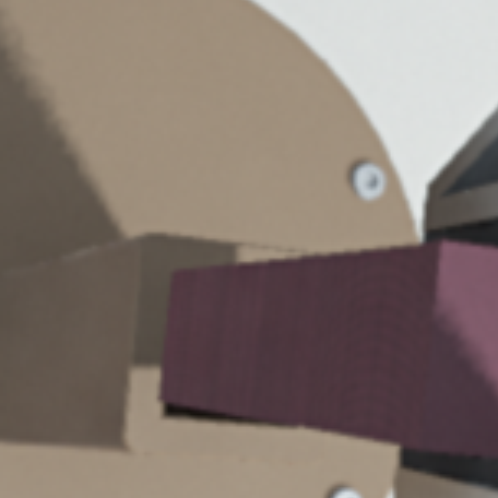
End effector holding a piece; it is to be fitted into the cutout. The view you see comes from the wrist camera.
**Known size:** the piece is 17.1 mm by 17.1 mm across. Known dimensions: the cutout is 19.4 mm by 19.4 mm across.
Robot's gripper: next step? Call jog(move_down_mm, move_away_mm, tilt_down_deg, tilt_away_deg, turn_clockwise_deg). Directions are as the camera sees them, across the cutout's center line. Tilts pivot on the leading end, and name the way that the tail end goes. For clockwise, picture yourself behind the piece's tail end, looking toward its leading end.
jog(1.2, 4.2, -2, 6, -1)
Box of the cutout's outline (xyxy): [162, 272, 305, 427]
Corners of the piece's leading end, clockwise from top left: (172, 270), (296, 286), (282, 413), (157, 400)
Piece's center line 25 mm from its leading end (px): (285, 345)
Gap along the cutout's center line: 0.008 m
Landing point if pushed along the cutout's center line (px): (205, 344)
